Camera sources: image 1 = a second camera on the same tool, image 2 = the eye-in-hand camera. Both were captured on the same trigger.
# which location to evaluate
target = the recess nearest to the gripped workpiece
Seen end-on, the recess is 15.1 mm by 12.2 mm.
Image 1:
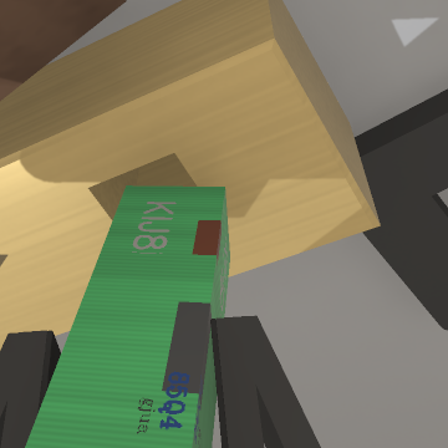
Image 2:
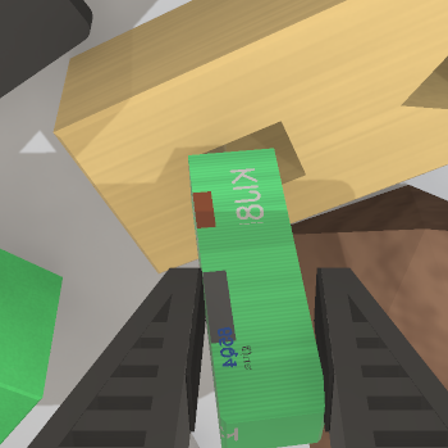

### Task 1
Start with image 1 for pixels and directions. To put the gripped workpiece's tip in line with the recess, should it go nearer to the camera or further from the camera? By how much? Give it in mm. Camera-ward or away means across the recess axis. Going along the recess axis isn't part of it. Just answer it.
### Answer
0.0 mm

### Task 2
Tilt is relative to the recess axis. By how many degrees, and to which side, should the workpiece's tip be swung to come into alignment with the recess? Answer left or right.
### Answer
6 degrees, left

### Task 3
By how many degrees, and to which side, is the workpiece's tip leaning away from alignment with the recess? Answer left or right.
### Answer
6 degrees, right

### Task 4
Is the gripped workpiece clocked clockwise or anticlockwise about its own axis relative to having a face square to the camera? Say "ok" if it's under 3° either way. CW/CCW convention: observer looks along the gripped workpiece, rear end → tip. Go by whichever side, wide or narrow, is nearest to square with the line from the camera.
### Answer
anticlockwise

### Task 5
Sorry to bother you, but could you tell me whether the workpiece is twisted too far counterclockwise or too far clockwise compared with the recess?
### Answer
Clockwise

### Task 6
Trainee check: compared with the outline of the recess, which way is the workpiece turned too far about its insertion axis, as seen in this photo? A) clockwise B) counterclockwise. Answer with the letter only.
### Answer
A

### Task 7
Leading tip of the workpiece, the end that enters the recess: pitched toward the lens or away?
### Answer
Away

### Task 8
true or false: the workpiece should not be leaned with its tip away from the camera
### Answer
true
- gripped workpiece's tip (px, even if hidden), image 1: [178, 218]
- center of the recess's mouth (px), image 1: [150, 199]
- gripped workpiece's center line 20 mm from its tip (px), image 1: [157, 313]
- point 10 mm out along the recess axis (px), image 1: [145, 249]
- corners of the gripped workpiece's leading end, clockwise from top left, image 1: [132, 187], [220, 188], [225, 249], [139, 247]
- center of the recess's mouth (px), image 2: [254, 164]
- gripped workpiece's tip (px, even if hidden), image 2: [230, 173]
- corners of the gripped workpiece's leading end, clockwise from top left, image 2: [192, 155], [268, 148], [266, 190], [195, 196]
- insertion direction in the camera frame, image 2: [-0.07, -0.73, 0.68]
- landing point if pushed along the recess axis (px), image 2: [230, 161]
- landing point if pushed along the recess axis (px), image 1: [179, 202]
